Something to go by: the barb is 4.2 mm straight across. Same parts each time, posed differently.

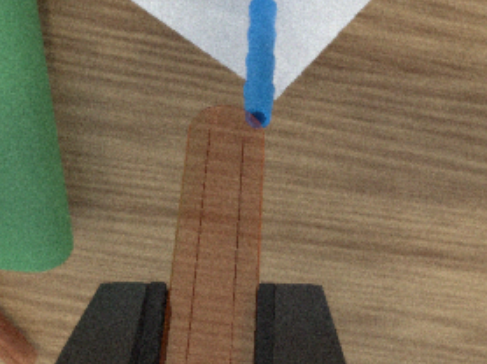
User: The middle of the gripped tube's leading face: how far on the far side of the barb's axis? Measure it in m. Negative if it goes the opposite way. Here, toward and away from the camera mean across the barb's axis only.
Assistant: +0.0016
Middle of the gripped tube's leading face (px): [226, 135]

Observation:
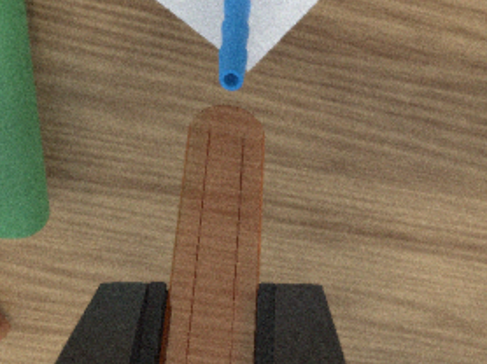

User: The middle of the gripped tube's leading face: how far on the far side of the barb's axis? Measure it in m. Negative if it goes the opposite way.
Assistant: 0.0000
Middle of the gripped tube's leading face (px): [226, 135]

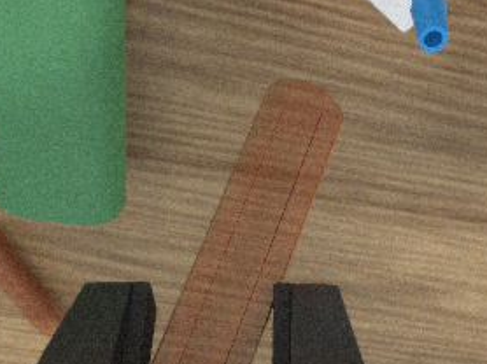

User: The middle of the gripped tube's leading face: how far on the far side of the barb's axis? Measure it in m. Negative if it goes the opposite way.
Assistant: +0.0054
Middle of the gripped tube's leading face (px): [304, 107]

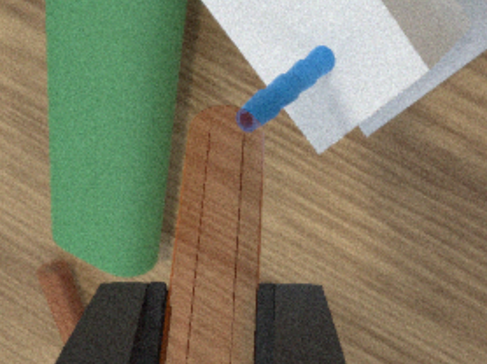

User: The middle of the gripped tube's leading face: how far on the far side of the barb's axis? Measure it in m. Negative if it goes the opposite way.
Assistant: -0.0001
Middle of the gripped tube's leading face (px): [226, 135]

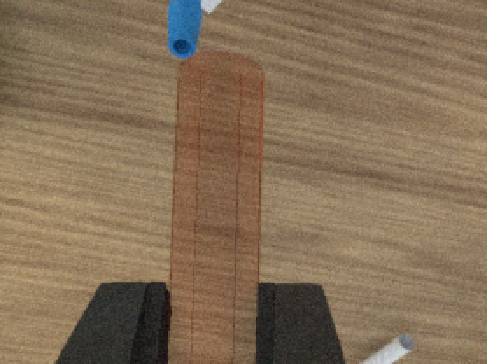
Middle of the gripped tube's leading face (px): [221, 72]
